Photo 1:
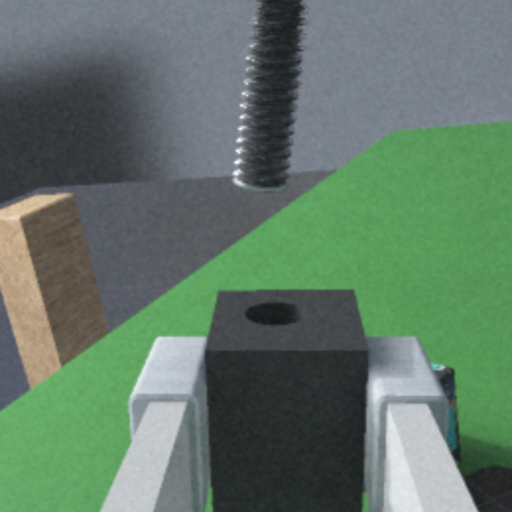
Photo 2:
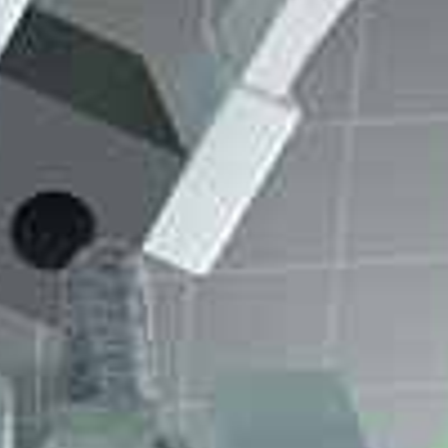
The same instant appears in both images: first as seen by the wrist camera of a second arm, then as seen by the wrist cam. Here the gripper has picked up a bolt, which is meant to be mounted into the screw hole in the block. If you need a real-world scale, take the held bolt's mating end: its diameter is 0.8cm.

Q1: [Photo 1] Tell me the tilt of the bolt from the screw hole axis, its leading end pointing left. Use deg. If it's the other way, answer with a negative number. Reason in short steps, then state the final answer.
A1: Leading end at (260, 185)
20 mm back along its center line: (277, 34)
If it were straight, that would be at (257, 33)
The difference has a component of 19.6 px right
At about 7.74 px/mm, that's 19.6 / 7.74 = 2.5 mm
Its rear end leans asin(2.5 / 20) = 7° that way, so its leading end points left
=> 7
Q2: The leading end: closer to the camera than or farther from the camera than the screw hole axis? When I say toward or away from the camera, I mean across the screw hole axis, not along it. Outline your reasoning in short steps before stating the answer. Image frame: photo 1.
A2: Photo 1: leading end at (260, 185), screw hole at (274, 313)
Photo 2: leading end at (107, 278), screw hole at (52, 231)
Let g be the gap along the axis, d the offset away from photo 1's camera, and s the offset to the right in photo 1
s ≈ -1.8 mm
In photo 1 it looks 17.9 mm out along the axis: 0.92 g + 0.39 d = 17.9
In photo 2 it looks 5.5 mm out along the axis: 0.37 g + 0.75 d - 0.54 s = 5.5
Solving: g = 21.4 mm, d = -4.5 mm
=> Closer
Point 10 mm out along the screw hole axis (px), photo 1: (274, 252)
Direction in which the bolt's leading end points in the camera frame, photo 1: [-0.09, 0.91, 0.40]
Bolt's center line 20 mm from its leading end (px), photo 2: (107, 352)
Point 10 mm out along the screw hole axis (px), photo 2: (60, 266)
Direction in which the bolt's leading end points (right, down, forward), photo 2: [0.07, -0.30, 0.95]
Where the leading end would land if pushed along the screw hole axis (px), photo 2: (86, 200)
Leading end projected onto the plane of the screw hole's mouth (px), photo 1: (262, 325)
